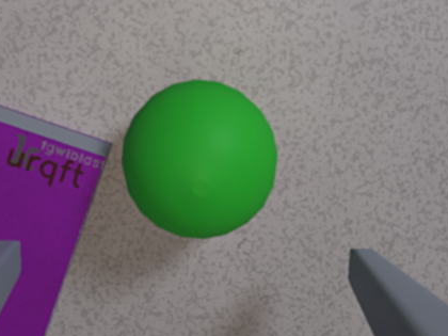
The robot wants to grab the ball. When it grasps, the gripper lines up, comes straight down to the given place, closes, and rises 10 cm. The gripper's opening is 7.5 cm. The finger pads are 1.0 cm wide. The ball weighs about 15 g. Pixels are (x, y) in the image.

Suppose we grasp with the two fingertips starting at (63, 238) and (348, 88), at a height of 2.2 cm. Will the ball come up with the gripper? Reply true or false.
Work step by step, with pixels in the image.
Way in: clear.
The fingers overlap it by 1.5 cm from their tips.
Width at the pads: 3.5 cm
Once gripped, the pads press on it about 10° from head-on.
Weight: about 15 g
Center of mass: (199, 157), 0.1 cm horizontally from the middle of where it's gripped
The pads can hold that.
Answer: true
